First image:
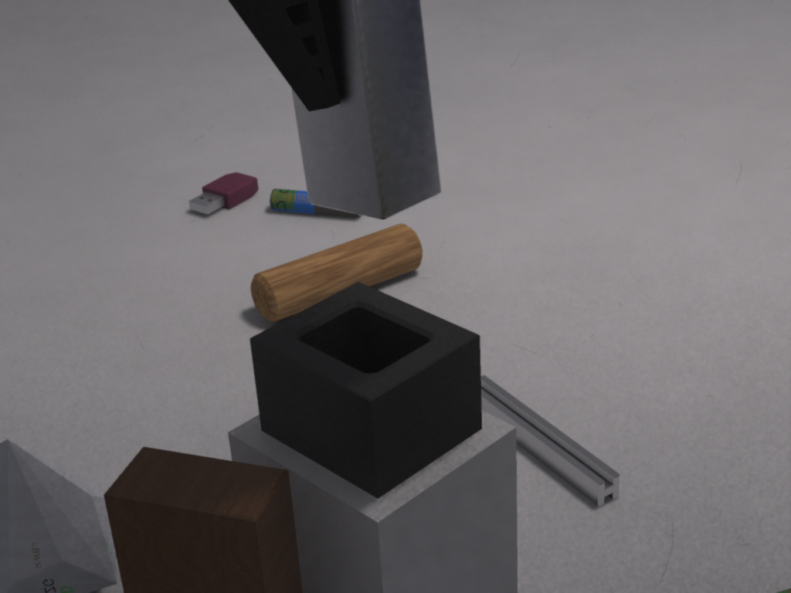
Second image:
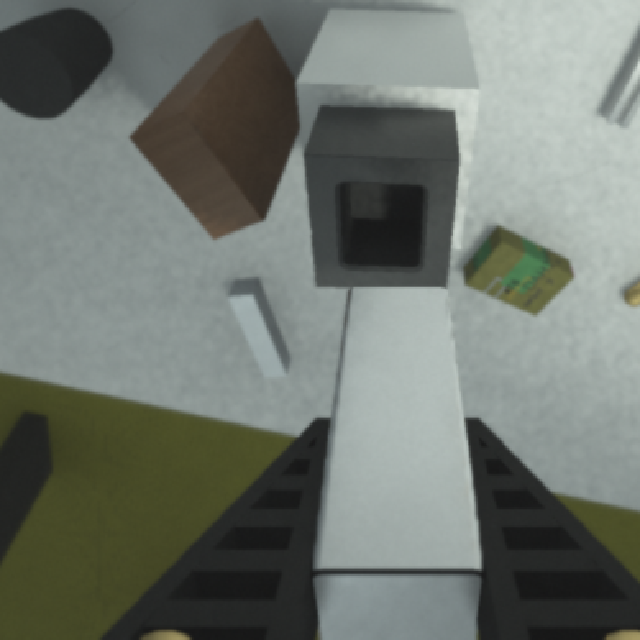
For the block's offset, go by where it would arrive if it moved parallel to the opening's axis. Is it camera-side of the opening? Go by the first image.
No.
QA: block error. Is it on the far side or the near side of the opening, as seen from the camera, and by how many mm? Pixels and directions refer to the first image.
Far side, 3 mm
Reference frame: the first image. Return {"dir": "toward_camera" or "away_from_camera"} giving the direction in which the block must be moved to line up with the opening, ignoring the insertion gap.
{"dir": "toward_camera"}
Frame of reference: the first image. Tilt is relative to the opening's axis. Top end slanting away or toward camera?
away
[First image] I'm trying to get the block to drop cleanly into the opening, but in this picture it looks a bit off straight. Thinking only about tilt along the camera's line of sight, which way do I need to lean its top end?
Toward the camera
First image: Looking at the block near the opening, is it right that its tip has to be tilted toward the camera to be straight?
No
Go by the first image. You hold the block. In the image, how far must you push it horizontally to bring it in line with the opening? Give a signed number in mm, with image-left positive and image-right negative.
+5 mm
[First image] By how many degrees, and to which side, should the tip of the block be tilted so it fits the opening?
3° to the left
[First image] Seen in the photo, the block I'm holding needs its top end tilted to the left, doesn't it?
No
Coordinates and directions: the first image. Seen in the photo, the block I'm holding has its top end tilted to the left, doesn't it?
Yes
